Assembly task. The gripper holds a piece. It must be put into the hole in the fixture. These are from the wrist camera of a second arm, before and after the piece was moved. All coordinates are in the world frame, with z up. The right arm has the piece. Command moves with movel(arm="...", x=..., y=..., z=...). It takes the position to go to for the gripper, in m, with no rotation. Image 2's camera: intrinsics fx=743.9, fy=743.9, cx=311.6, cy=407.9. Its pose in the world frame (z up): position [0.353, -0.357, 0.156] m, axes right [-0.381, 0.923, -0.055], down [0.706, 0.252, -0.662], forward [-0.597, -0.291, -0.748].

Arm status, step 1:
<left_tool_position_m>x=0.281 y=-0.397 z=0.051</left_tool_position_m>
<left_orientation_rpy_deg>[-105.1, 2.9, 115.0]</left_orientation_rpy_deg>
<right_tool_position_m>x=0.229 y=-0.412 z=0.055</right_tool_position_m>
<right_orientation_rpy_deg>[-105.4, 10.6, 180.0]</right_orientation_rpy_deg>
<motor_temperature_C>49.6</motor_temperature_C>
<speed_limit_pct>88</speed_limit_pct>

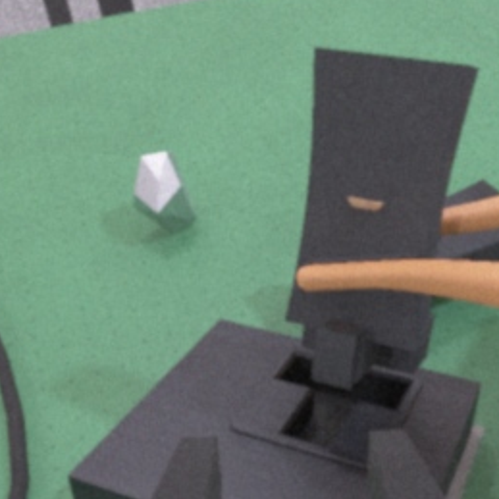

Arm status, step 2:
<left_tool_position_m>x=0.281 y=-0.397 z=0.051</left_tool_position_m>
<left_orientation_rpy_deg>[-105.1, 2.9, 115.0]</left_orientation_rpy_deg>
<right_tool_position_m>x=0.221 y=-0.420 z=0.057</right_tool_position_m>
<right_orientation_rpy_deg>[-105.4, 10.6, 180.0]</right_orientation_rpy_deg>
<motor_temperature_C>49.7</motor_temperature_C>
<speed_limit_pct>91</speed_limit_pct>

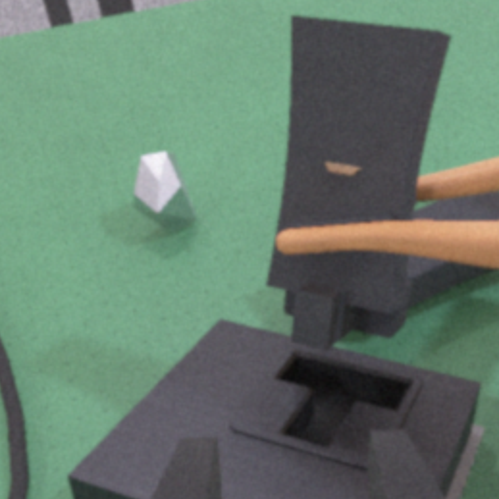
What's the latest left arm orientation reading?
[-105.1, 2.9, 115.0]
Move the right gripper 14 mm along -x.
movel(arm="right", x=0.207, y=-0.420, z=0.057)
